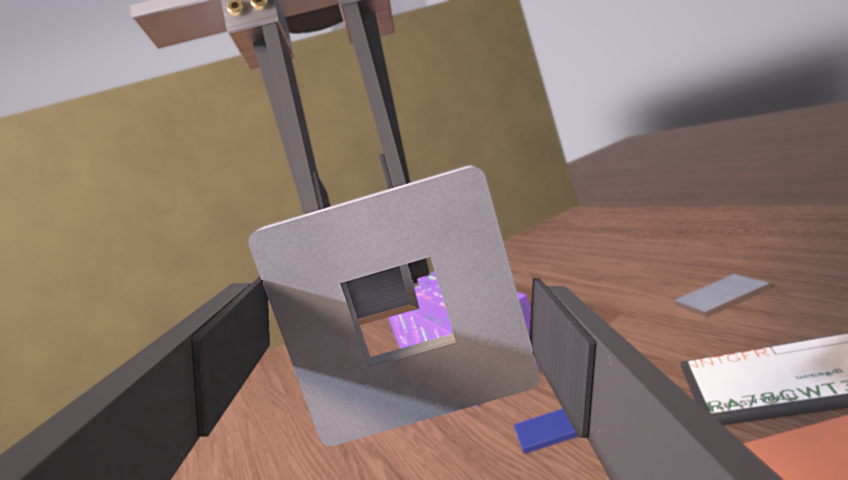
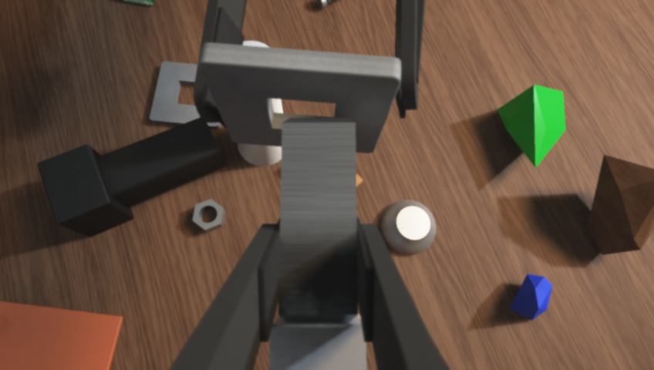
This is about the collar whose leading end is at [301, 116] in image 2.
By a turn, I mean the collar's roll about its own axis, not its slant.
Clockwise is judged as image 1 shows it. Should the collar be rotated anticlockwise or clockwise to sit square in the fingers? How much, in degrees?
clockwise, 17.4°
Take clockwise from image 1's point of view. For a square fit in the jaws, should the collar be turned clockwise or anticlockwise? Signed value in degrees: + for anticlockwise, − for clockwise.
-17.4
